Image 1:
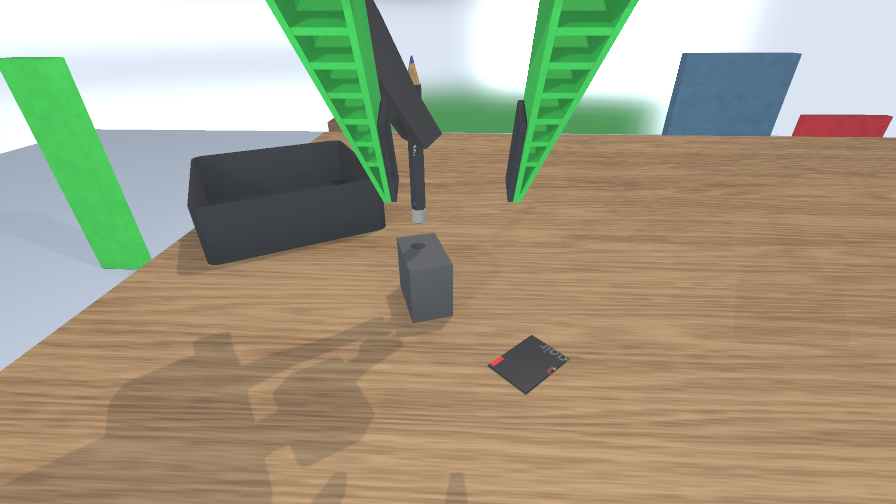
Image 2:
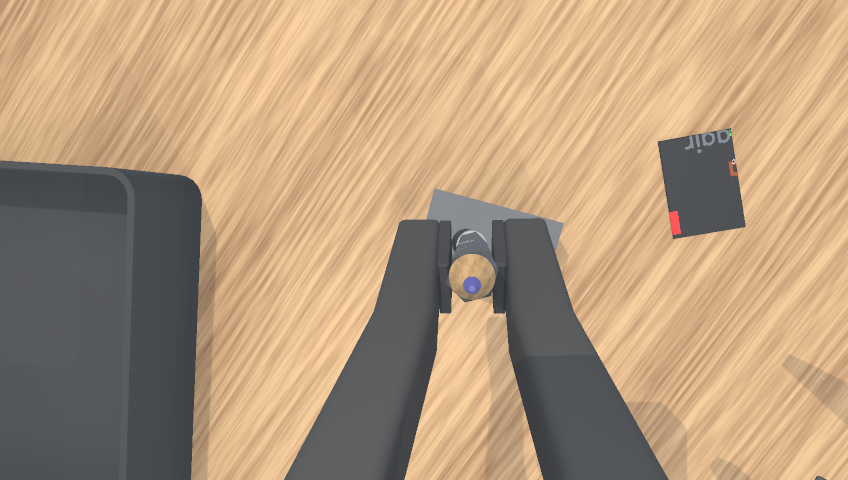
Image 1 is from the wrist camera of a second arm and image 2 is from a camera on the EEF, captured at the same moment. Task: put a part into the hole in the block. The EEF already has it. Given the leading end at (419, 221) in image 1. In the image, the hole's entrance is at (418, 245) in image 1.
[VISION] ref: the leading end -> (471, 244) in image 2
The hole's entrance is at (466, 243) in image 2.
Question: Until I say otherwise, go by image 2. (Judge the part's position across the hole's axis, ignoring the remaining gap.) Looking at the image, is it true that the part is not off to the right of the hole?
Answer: No
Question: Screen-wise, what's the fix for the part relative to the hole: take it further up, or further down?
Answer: Take it further down on the screen.
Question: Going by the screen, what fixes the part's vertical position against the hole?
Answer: Bring it lower
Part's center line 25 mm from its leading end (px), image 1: (417, 183)
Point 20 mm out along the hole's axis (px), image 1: (416, 218)
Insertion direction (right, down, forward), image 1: [0.00, 0.86, 0.51]
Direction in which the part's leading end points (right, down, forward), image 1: [0.00, 0.86, 0.51]
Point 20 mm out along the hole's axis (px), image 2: (465, 247)
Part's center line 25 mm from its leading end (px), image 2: (471, 250)
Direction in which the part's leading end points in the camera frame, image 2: [0.08, -0.06, 0.99]
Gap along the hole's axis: 0.018 m
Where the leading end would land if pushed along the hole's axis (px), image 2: (471, 240)
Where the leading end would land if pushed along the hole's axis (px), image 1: (420, 246)
